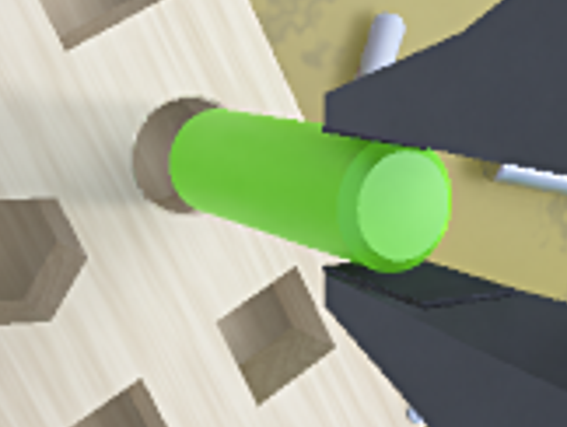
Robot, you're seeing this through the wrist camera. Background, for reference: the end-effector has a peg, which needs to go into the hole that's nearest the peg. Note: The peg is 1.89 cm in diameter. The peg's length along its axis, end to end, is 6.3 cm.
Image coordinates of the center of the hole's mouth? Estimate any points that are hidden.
(189, 155)
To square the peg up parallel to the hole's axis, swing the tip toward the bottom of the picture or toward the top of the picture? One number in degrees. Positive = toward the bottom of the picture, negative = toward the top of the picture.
0
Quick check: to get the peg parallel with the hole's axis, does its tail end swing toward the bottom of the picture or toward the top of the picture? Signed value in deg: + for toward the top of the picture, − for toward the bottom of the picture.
0
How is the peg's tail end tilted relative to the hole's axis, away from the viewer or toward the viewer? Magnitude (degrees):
0 degrees
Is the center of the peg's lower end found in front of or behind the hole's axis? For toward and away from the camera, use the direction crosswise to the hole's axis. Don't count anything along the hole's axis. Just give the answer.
behind
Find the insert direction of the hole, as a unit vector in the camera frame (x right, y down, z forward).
[-0.49, 0.01, 0.87]
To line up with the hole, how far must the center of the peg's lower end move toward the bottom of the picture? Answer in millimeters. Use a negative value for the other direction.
0
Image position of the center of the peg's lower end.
(213, 159)
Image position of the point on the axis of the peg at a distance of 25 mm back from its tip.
(276, 175)
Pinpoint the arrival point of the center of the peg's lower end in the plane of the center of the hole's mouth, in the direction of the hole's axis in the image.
(196, 155)
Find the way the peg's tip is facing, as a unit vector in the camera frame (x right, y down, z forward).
[-0.49, 0.01, 0.87]
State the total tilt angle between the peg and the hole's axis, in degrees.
0
